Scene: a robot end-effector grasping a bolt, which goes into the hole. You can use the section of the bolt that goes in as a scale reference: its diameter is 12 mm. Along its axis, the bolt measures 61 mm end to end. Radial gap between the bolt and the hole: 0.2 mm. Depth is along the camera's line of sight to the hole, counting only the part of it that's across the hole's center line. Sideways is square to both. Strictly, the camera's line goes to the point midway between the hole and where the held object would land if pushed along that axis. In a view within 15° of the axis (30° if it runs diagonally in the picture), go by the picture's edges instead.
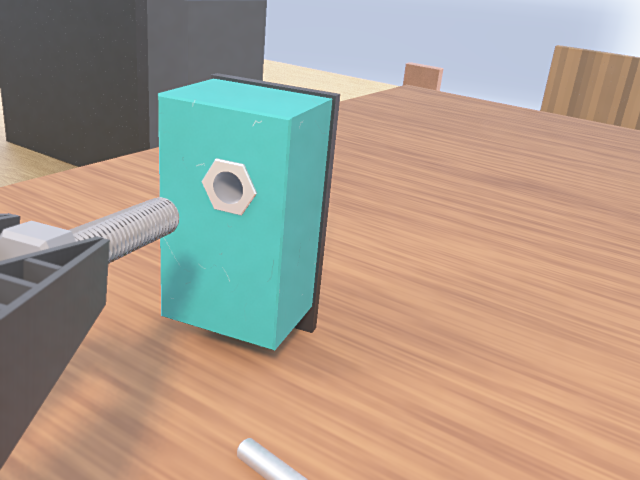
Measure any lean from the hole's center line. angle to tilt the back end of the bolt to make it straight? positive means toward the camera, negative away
-7°
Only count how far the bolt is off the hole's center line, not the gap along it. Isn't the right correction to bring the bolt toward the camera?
No
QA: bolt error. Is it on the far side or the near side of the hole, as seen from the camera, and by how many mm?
Near side, 2 mm
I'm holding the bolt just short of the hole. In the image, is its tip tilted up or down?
Down
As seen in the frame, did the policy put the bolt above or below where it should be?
Above
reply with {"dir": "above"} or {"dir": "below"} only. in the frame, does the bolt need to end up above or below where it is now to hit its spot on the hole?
{"dir": "below"}
